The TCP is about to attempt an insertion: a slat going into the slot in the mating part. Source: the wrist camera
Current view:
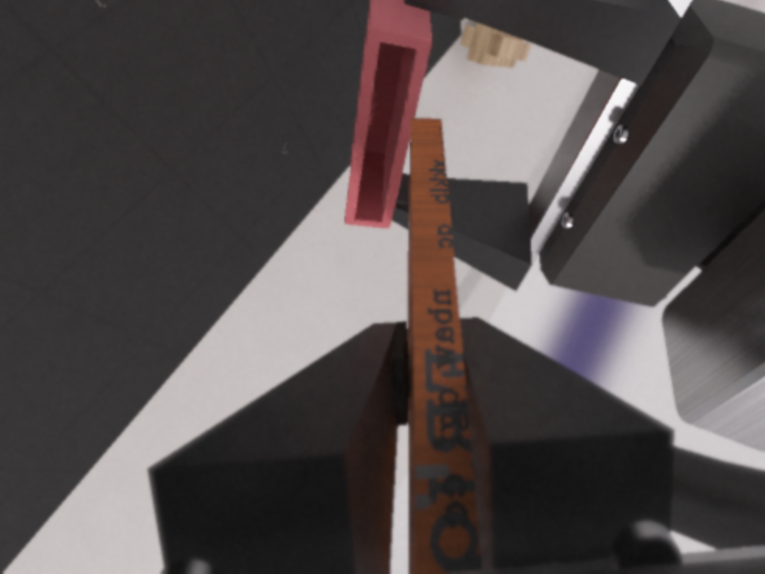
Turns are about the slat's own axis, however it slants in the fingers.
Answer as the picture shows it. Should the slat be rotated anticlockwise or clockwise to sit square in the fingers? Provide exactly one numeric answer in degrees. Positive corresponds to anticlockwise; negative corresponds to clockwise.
5

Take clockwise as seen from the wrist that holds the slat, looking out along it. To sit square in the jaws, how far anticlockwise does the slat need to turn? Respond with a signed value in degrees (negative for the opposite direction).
5

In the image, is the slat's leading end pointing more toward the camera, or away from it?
Away

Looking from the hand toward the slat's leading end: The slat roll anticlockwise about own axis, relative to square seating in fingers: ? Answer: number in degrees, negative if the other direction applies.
-5

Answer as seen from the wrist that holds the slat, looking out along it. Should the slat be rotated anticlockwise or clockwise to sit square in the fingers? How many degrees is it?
5° anticlockwise
